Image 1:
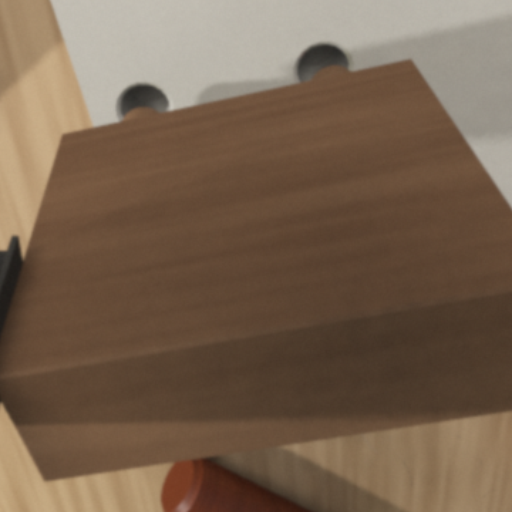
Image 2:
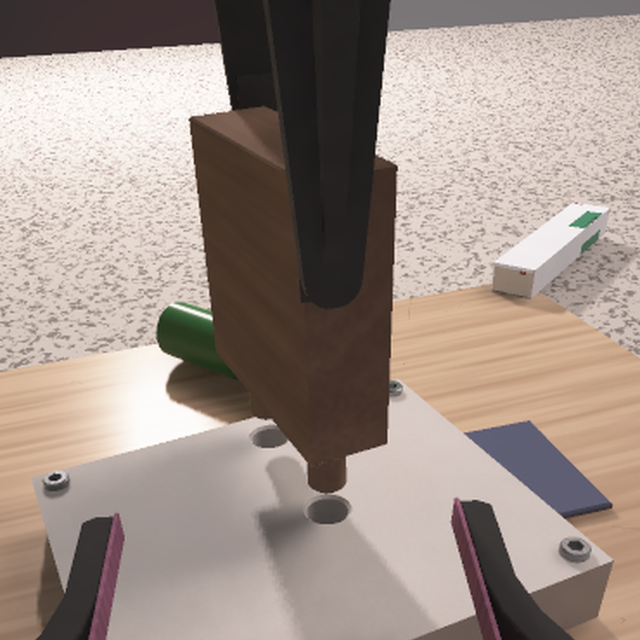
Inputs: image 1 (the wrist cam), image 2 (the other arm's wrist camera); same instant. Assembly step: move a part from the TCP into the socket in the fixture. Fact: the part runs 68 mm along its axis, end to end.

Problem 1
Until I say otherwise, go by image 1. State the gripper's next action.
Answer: It's lined up and straight, so guide it straight in.
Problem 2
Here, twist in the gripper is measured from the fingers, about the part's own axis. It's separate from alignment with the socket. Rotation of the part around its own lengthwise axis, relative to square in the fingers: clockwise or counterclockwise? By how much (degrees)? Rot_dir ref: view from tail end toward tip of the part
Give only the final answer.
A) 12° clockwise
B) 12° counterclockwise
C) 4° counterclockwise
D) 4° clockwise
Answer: B
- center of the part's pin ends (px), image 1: [236, 107]
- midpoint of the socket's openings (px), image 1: [232, 90]
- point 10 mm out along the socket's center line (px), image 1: [235, 113]
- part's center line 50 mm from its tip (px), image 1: [259, 282]
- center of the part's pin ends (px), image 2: [295, 445]
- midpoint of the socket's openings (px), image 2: [296, 470]
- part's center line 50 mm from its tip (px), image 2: [284, 235]
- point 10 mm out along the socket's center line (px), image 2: [294, 435]
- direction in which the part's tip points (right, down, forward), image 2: [0.04, 0.79, 0.61]
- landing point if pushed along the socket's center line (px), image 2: [297, 471]
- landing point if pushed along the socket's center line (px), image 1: [234, 90]
